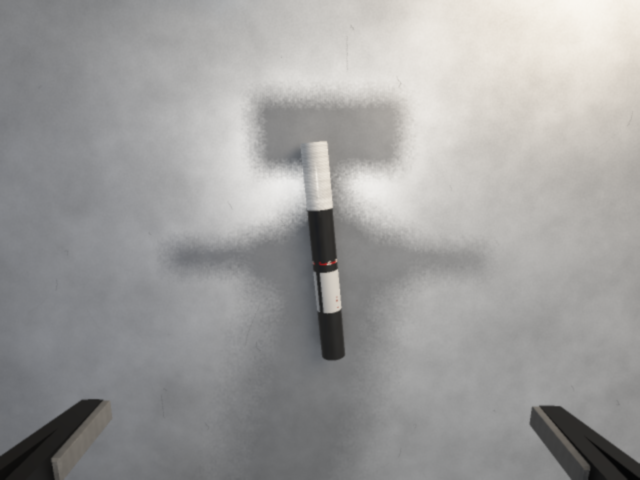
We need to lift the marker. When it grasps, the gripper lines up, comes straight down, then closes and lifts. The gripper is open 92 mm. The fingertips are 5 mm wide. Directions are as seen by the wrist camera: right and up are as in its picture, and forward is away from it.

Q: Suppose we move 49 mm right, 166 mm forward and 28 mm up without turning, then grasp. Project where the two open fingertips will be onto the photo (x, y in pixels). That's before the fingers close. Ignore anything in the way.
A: (324, 254) and (468, 256)

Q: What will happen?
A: A finger hits the marker on the way in.
